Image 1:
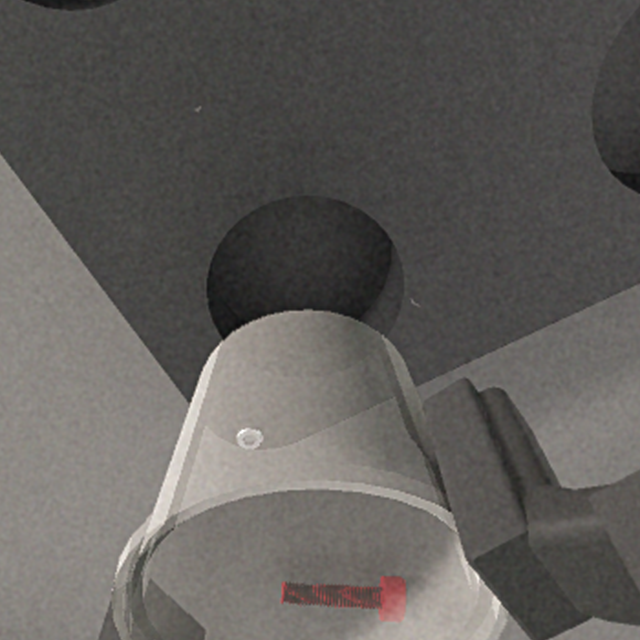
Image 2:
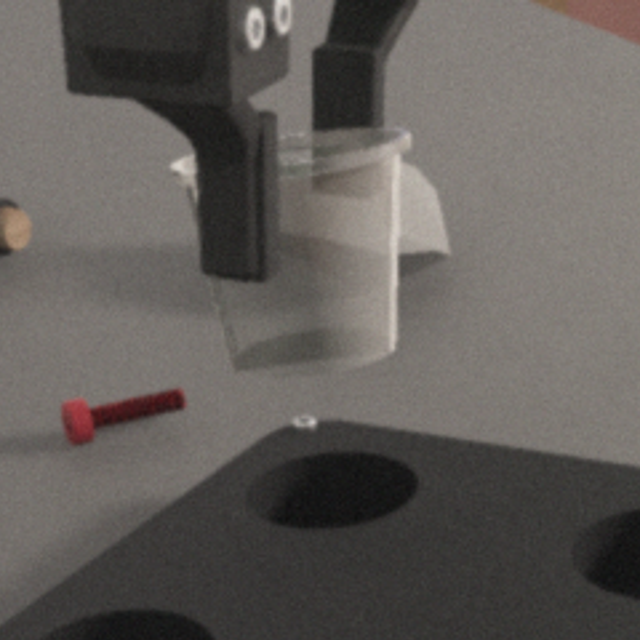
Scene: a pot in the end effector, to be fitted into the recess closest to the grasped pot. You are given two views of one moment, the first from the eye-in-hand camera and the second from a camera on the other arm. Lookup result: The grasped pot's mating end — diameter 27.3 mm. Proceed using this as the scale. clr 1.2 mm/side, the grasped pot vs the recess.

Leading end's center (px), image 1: (305, 400)
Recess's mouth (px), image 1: (305, 293)
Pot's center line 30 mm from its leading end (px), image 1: (310, 595)
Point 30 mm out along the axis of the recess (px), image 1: (319, 402)
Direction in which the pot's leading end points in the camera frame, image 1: [-0.01, -0.64, 0.77]
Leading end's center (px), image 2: (312, 354)
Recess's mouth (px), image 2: (331, 488)
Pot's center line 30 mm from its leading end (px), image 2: (290, 166)
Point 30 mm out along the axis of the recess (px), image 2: (315, 320)
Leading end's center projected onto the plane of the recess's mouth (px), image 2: (324, 477)
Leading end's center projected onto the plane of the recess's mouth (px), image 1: (297, 320)

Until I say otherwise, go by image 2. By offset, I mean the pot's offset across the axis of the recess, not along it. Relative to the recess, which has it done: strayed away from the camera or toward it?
away

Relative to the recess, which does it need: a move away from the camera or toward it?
toward

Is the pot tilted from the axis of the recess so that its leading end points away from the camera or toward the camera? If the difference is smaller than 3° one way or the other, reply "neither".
Toward

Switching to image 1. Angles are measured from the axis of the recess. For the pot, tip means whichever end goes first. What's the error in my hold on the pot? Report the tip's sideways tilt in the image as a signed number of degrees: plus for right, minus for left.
3°

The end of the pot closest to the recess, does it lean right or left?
It leans right.
